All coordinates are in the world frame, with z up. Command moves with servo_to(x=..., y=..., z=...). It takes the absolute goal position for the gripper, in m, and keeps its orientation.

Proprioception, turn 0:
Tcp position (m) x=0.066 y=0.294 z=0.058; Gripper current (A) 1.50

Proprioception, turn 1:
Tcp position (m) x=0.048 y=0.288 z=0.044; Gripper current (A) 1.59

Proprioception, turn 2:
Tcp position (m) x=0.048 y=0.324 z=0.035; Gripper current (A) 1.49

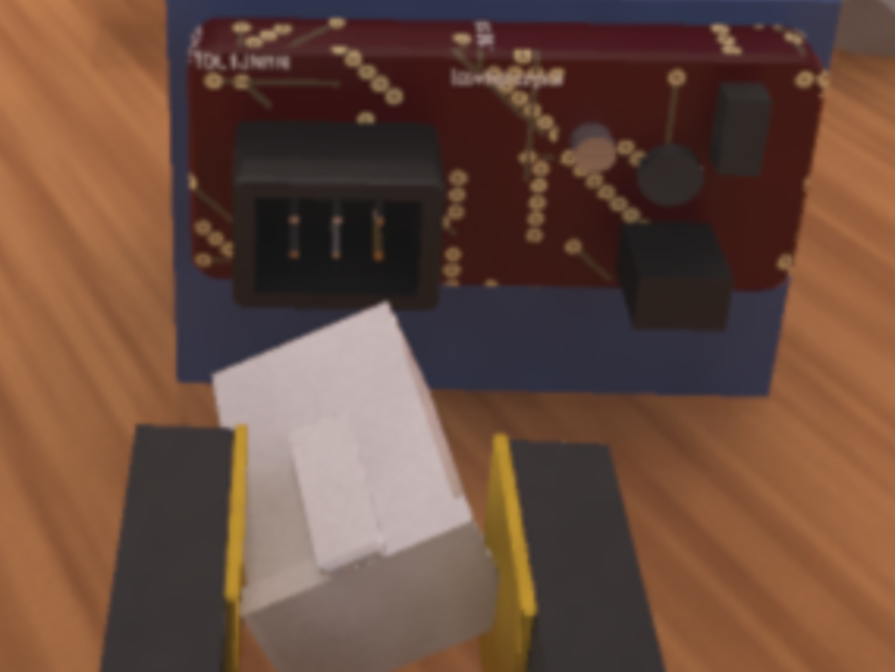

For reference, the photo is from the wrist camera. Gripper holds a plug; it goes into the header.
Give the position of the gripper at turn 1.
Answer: x=0.048 y=0.288 z=0.044
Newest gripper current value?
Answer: 1.49 A
